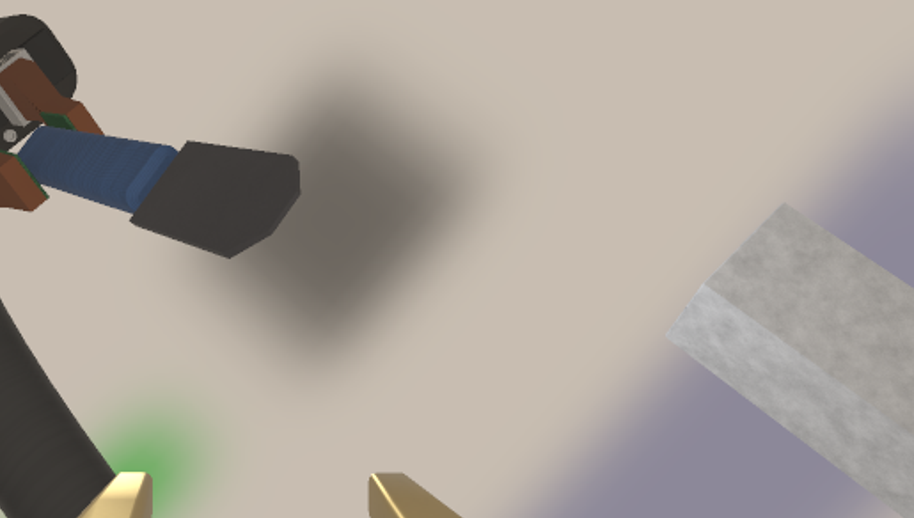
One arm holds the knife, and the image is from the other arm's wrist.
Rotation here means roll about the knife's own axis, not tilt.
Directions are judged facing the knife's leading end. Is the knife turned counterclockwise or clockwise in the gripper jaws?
Counterclockwise
